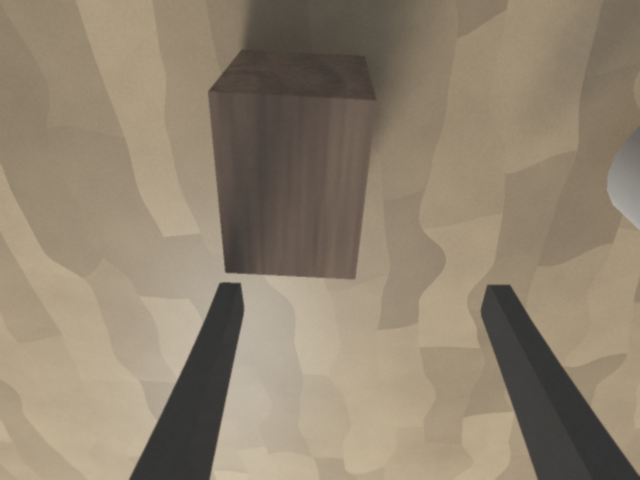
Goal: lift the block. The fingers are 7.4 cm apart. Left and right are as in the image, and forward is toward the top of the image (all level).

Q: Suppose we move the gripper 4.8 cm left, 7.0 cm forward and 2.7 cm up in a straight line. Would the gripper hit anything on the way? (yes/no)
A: no
